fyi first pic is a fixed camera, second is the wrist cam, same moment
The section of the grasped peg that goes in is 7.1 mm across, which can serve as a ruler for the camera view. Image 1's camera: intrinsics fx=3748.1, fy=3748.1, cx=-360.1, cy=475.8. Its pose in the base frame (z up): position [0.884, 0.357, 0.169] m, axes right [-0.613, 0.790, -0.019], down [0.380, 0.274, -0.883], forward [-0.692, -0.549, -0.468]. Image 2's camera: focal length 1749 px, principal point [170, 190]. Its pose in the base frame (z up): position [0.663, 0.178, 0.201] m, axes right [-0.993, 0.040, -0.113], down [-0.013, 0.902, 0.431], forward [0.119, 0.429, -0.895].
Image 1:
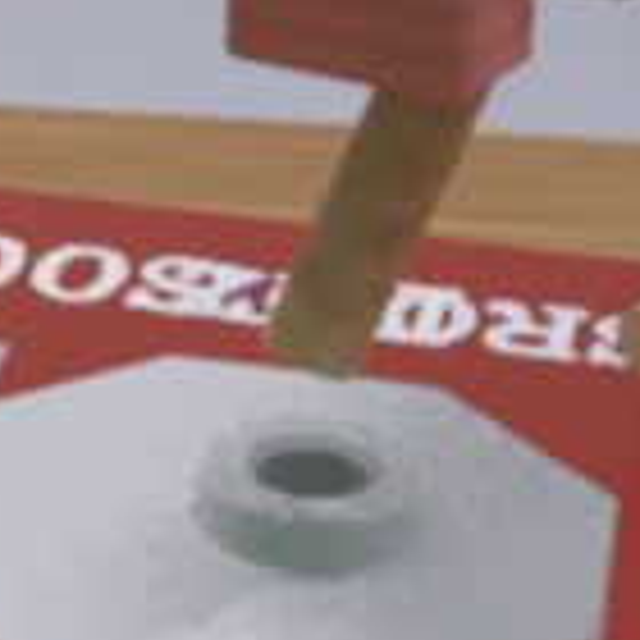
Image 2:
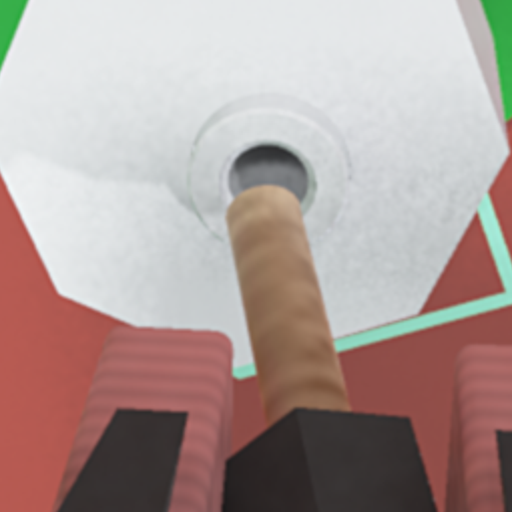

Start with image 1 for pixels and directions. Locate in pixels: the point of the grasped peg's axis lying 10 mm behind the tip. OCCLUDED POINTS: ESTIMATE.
[367, 227]
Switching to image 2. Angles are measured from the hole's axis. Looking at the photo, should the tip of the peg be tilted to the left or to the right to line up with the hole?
To the right.
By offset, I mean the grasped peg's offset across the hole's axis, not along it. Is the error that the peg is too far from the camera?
No
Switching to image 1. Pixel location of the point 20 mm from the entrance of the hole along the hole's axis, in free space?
[331, 202]
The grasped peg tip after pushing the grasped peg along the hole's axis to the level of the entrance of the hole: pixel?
[301, 461]
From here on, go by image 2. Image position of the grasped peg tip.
[262, 214]
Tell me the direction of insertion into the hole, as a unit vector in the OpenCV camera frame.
[0.11, -0.43, 0.90]
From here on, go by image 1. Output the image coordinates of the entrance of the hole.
[311, 465]
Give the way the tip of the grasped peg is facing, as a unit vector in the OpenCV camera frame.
[-0.32, 0.84, 0.44]
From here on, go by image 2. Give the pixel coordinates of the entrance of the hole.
[267, 184]
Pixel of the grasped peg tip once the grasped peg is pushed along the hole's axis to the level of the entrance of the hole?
[268, 176]
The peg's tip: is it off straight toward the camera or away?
Toward, by 14°.
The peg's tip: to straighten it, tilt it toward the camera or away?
Away, by 14°.
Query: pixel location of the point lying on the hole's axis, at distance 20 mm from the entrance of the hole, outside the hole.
[253, 283]
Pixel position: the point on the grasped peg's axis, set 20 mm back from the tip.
[297, 370]
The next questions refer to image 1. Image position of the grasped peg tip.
[308, 353]
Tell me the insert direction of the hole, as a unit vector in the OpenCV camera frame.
[0.02, 0.88, 0.47]
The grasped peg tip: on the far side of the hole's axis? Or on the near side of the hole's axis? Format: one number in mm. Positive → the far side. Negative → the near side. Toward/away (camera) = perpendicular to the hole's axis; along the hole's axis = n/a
+1
